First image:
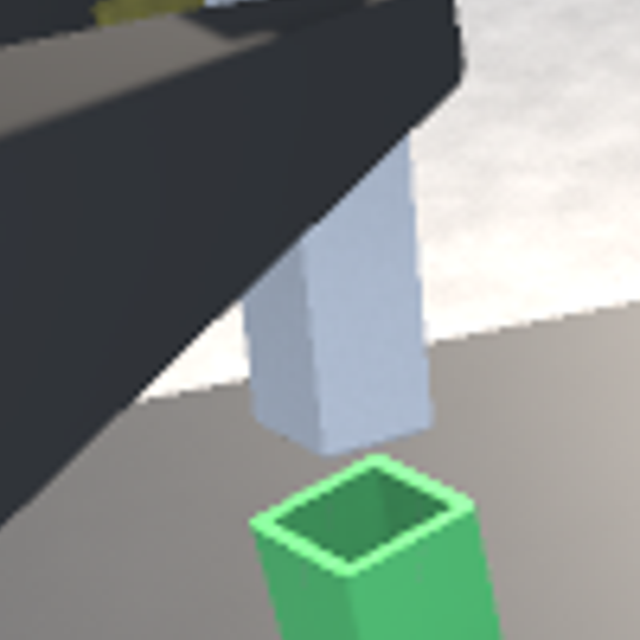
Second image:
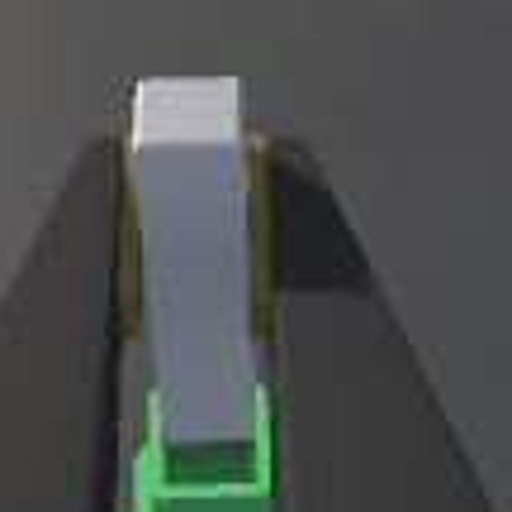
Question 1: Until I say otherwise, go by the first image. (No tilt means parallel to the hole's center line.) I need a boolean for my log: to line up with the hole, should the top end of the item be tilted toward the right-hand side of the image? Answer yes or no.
no
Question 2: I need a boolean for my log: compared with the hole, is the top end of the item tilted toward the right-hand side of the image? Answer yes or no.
yes
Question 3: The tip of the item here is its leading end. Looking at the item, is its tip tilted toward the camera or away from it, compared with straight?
toward
